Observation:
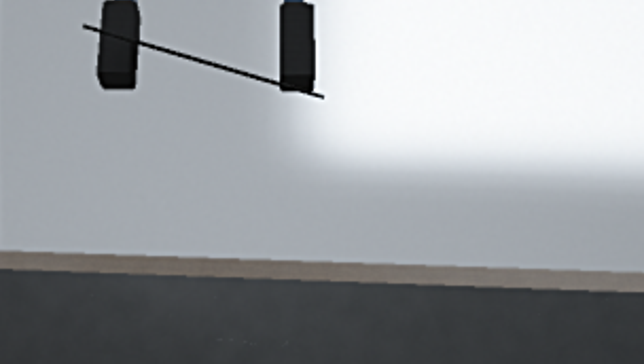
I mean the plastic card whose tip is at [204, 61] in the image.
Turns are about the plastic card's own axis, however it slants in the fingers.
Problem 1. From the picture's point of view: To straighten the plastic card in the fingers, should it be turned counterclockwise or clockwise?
Counterclockwise
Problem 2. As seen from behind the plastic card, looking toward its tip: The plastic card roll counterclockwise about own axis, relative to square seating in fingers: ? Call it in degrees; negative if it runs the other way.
15.7
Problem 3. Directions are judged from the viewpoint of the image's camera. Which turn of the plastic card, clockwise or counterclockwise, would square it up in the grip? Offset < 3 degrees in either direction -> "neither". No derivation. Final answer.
Counterclockwise
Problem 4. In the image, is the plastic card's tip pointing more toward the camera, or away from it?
Toward
